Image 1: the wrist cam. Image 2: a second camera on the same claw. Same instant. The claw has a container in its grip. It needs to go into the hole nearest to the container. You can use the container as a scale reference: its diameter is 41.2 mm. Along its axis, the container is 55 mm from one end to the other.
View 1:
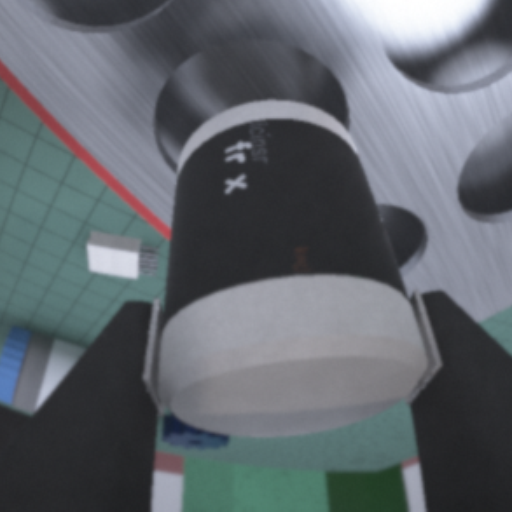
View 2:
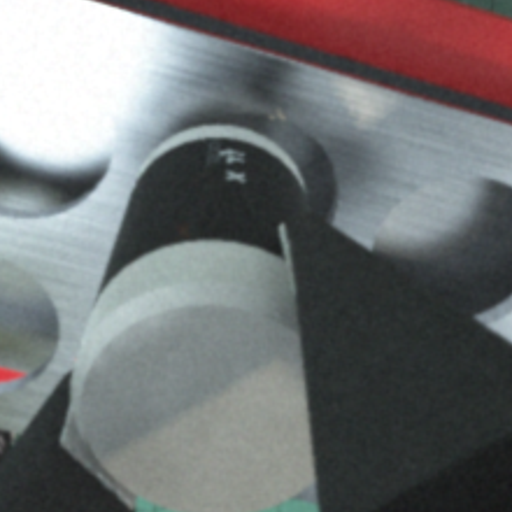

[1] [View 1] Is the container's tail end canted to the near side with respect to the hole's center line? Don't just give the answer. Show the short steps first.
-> Leading end at [267, 170]
50 mm back along its center line: [292, 376]
If it were straight, that would be at [284, 374]
The difference has a component of 3.7 px to the far side
At about 2.46 px/mm, that's 3.7 / 2.46 = 1.5 mm
Its tail end leans asin(1.5 / 50) = 2° that way, so its leading end points to the near side
So: No

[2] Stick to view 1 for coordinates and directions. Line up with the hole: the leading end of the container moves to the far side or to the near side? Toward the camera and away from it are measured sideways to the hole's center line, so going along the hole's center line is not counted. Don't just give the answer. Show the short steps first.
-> View 1: leading end at [267, 170], hole at [252, 130]
View 2: leading end at [219, 201], hole at [246, 198]
Let g be the gap along the axis, d the offset away from view 1's camera, and s the offset to the right in view 1
s ≈ 3.0 mm
In view 1 it looks 9.5 mm out along the axis: 0.57 g + 0.82 d - 0.02 s = 9.5
In view 2 it looks 0.0 mm out along the axis: 0.53 g - 0.69 d + 0.5 s = 0.0
Solving: g = 6.5 mm, d = 7.2 mm
So: Near side
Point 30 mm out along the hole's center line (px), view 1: [256, 224]
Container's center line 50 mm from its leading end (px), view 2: [211, 384]
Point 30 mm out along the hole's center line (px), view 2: [256, 281]
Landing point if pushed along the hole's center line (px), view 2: [218, 187]
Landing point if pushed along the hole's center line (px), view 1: [266, 153]

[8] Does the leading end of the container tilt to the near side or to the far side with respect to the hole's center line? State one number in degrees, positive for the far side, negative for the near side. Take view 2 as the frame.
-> 0

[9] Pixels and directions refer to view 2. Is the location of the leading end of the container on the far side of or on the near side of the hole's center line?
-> Near side

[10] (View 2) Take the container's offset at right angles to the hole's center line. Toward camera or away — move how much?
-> 3.7 mm away from the camera.
